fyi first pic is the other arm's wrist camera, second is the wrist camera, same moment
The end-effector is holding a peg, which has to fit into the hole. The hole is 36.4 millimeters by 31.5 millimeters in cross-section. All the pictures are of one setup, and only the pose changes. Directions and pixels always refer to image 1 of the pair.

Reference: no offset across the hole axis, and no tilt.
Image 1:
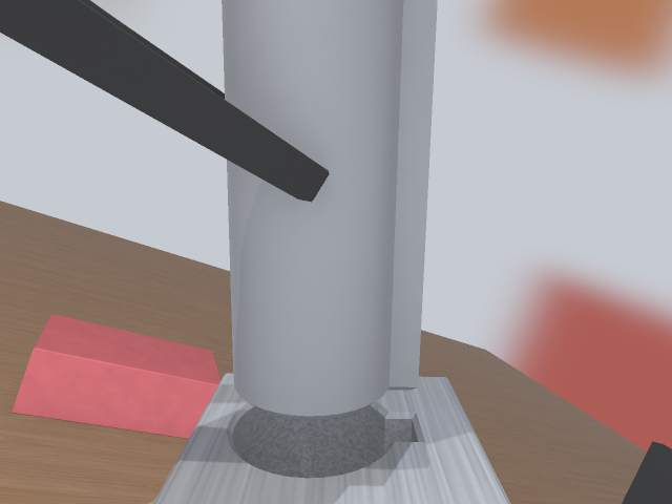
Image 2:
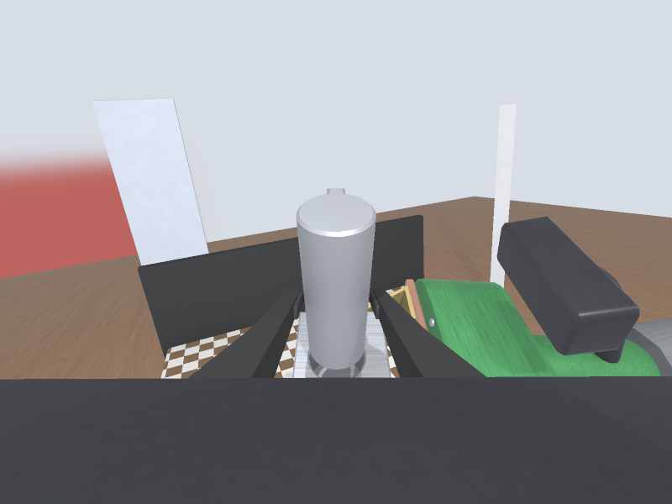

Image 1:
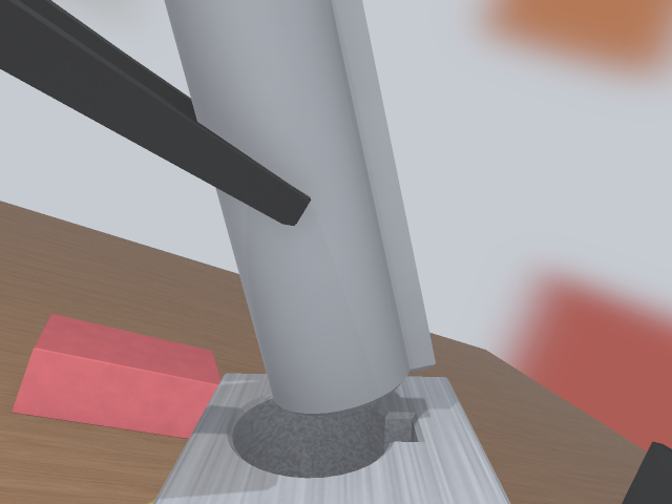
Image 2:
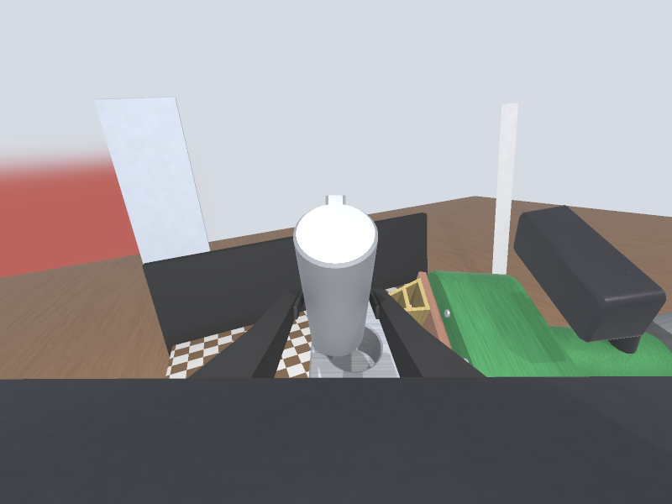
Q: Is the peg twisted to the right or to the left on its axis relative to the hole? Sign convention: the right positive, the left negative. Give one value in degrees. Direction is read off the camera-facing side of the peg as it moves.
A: 0.0

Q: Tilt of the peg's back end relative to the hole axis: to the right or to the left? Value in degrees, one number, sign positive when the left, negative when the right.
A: 13.7

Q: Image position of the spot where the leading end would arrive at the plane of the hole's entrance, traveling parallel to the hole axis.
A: [341, 402]

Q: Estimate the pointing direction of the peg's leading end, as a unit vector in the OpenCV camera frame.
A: [0.23, 0.96, 0.18]

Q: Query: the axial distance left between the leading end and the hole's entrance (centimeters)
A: 0.5 cm
